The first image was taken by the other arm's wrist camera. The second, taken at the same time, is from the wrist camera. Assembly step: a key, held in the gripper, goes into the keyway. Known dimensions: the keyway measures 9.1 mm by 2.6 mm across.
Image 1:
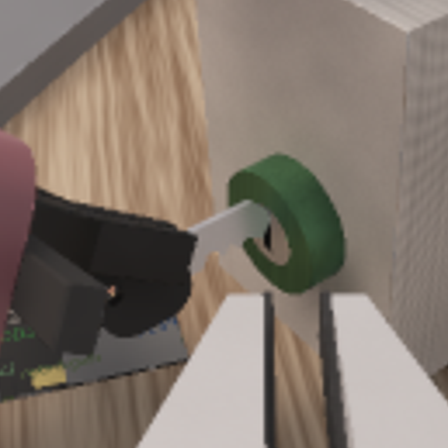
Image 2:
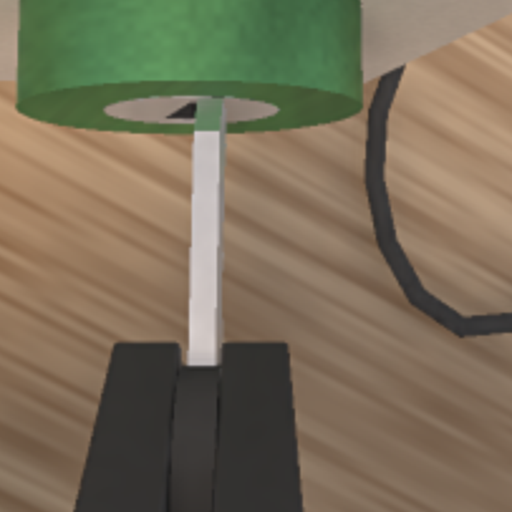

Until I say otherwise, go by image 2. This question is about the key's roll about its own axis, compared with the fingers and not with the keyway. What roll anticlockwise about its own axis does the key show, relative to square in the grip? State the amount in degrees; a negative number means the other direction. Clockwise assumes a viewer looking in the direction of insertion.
0
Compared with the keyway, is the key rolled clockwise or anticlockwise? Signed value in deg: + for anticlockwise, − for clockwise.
19
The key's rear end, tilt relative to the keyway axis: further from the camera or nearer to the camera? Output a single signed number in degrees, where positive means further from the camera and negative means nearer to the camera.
0
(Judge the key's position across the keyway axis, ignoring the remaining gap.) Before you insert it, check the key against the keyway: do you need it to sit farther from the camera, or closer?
Farther
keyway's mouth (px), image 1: [267, 233]
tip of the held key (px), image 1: [266, 213]
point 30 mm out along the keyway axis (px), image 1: [146, 299]
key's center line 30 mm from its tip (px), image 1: [141, 277]
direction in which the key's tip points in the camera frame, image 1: [0.80, -0.41, 0.43]
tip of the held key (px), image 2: [211, 101]
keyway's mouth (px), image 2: [191, 110]
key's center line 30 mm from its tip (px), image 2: [203, 493]
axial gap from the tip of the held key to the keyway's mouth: 0 mm
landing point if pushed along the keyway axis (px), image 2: [211, 99]
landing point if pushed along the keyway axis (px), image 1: [267, 213]
